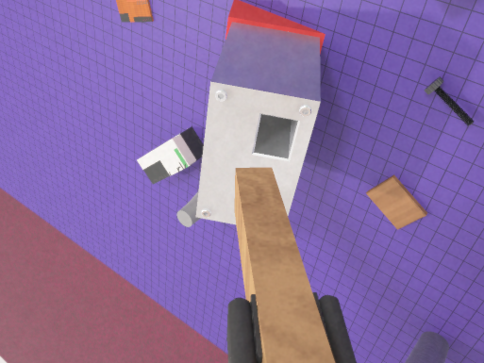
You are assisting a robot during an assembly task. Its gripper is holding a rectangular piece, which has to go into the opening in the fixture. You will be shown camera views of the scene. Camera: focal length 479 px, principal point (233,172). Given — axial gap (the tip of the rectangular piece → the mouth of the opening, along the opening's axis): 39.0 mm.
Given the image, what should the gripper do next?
Tilt the rectangular piece's rear end 10 degrees to the left and 14 degrees further from the camera, pivoting on its tip. Turn it 7 degrees clockwise, as seen from its rear end. Shift the rectangular piece 0.0066 m to the right. Then guide it straight in.

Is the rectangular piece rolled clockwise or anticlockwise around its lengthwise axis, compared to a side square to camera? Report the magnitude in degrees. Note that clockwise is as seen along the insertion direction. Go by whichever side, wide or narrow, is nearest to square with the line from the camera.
Clockwise, 13 degrees

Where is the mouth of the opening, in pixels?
(275,138)

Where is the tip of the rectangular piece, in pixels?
(252,189)

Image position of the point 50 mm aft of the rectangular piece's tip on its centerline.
(268,262)

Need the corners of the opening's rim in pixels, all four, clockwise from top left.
(261,115), (298,121), (288,159), (253,153)

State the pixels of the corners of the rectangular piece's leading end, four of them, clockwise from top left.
(236,168), (270,167), (268,209), (235,209)

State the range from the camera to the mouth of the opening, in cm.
22.8 cm

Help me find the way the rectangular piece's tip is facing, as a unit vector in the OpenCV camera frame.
[-0.06, -0.43, 0.90]

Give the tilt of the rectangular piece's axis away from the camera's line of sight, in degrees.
28 degrees

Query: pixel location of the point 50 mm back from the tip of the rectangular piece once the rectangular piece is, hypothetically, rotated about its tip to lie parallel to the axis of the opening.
(237,288)

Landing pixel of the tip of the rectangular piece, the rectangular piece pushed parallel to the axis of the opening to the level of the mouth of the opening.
(261,135)
